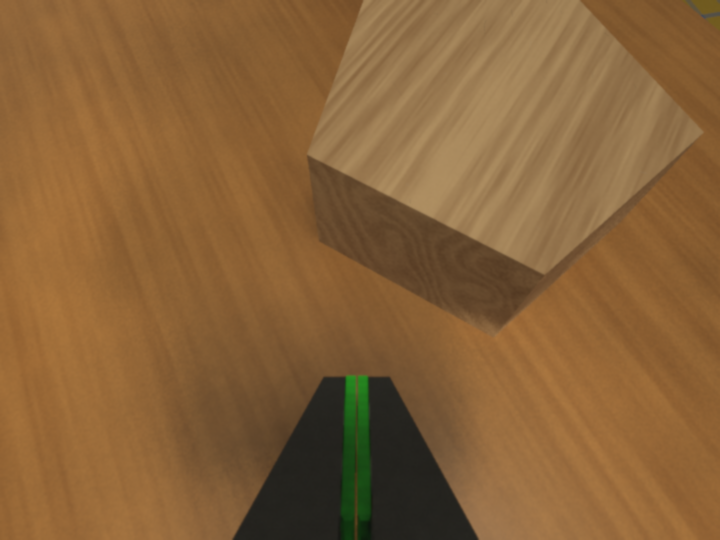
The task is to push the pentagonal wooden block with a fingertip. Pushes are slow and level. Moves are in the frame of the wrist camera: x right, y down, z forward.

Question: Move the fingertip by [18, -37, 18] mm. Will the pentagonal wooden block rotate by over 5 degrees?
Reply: No.

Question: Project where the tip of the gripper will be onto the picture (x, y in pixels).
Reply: [440, 211]

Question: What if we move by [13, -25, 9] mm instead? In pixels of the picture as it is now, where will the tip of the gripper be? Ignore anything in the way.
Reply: [421, 263]
